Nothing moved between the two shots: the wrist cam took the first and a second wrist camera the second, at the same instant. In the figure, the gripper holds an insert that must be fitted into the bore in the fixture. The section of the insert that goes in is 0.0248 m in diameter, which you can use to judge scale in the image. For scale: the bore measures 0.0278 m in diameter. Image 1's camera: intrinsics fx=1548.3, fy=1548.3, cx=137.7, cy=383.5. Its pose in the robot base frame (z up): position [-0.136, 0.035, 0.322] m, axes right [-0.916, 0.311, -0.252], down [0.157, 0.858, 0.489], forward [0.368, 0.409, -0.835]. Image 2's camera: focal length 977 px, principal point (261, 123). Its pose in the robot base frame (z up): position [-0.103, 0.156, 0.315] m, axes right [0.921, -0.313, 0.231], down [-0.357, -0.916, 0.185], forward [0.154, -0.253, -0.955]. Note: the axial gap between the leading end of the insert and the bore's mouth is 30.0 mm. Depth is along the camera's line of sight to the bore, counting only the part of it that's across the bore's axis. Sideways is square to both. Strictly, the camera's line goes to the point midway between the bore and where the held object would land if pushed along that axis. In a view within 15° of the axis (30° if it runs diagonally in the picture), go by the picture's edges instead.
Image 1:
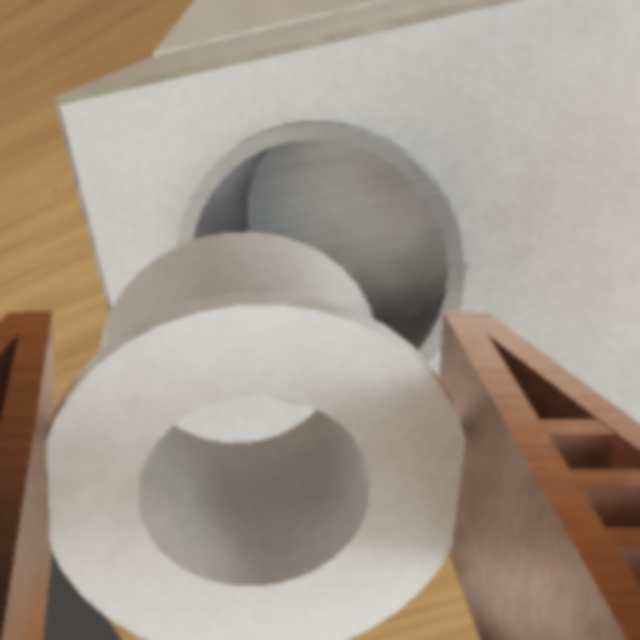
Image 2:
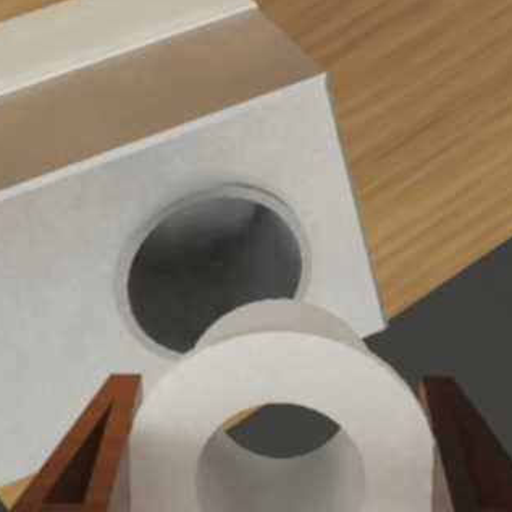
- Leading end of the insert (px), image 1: (238, 357)
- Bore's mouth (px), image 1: (316, 269)
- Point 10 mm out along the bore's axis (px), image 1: (296, 293)
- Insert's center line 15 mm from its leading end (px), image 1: (248, 450)
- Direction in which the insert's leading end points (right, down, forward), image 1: [0.00, -0.52, 0.86]
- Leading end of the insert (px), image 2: (280, 392)
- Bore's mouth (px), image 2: (216, 278)
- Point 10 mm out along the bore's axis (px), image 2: (233, 313)
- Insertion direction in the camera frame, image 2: [-0.28, -0.36, 0.89]
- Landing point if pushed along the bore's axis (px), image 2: (222, 274)
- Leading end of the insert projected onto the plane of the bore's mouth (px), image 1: (307, 274)
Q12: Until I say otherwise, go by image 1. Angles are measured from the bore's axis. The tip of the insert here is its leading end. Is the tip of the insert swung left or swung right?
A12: It's swung left.
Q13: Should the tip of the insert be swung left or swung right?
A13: It should be swung right.
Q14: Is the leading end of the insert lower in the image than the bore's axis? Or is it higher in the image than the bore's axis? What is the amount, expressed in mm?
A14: 0.6 mm lower
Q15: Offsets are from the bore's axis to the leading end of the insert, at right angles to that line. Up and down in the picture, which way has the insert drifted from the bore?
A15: Down
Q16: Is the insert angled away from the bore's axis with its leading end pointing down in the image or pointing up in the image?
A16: Up
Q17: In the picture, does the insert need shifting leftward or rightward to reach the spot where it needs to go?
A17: It needs shifting rightward.
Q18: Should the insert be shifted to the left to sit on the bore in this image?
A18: No
